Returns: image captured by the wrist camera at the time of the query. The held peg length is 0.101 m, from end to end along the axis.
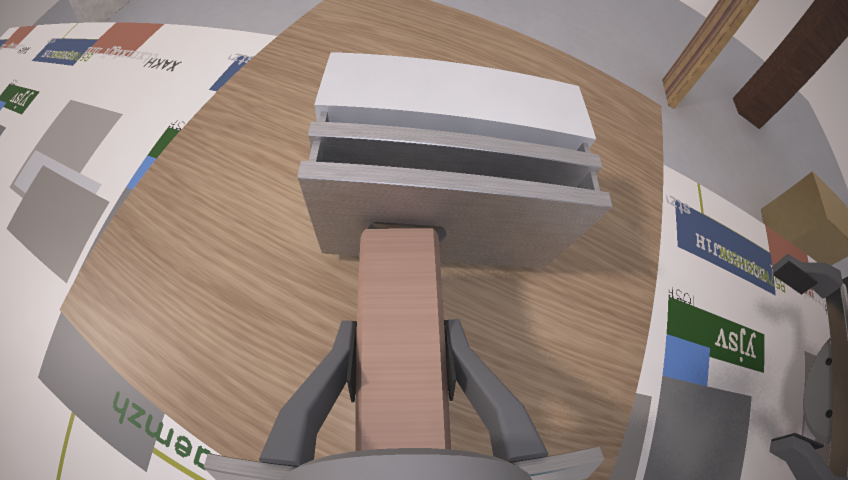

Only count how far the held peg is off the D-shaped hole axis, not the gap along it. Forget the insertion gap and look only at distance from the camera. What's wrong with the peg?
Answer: Too close to the camera.
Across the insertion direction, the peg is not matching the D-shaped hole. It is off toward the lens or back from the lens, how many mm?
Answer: Toward the lens, 2.6 mm.
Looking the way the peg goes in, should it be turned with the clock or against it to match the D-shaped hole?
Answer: With it
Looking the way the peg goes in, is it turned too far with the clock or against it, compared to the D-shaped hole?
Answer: Against it
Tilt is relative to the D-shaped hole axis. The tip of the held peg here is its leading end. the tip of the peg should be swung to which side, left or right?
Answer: right
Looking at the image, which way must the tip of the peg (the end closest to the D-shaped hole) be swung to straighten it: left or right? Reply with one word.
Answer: right
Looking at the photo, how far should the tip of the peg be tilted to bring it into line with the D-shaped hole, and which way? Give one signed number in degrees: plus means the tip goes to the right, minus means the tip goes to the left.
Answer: 3°
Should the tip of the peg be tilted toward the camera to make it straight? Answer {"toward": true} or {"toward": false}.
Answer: {"toward": true}
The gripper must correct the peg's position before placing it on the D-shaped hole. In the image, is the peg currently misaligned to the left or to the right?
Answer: To the left
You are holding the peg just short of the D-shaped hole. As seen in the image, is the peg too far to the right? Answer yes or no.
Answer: No
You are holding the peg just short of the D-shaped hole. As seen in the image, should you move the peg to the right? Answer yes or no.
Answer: Yes
